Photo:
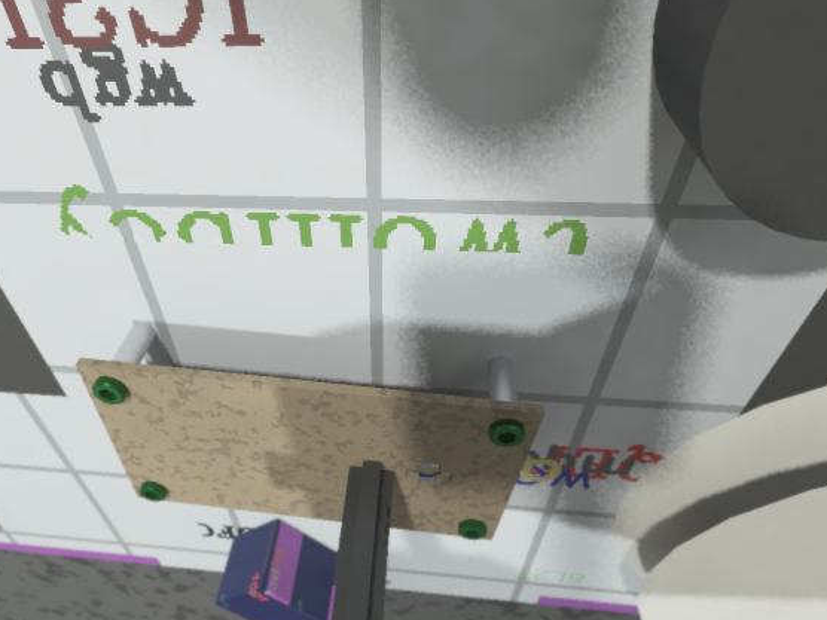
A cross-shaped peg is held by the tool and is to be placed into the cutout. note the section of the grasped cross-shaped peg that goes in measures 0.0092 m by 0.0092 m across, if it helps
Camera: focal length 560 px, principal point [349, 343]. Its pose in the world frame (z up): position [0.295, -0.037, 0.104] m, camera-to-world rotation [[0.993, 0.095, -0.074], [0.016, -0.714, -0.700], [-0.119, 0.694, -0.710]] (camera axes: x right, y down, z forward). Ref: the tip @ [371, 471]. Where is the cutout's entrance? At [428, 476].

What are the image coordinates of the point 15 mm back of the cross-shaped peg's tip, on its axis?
[364, 539]
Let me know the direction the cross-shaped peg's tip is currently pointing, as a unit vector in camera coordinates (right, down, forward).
[0.12, -0.69, 0.71]
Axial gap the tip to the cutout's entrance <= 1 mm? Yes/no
yes
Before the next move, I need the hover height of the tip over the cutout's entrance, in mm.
0.1
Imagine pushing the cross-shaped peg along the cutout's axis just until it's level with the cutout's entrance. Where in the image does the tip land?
[371, 471]
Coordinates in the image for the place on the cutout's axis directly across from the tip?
[428, 477]
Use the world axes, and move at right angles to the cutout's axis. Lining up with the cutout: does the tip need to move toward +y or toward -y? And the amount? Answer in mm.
0.4 mm +y
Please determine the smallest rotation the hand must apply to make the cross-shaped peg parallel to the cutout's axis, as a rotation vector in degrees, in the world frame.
[0, 0, 0]
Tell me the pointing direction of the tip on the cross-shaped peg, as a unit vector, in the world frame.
[0.00, 0.00, -1.00]
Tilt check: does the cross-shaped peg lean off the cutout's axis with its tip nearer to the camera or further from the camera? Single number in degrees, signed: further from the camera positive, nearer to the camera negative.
0.0
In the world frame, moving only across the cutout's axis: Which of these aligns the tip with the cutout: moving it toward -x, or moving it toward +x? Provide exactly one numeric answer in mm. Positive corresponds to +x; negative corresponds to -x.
11.8
